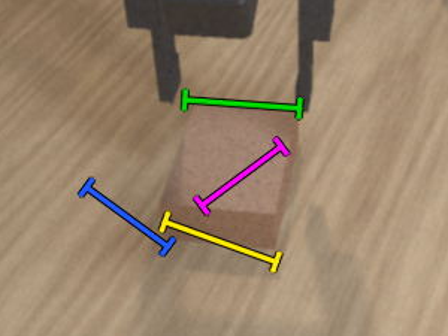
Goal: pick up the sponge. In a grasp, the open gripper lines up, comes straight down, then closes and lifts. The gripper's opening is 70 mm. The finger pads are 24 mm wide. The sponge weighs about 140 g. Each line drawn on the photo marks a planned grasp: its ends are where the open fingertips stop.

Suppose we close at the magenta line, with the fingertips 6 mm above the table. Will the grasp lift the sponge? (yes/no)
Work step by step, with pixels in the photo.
Open fingertips: (201, 205) and (281, 146)
Way in: a finger hits the sponge at (294, 125).
Answer: no
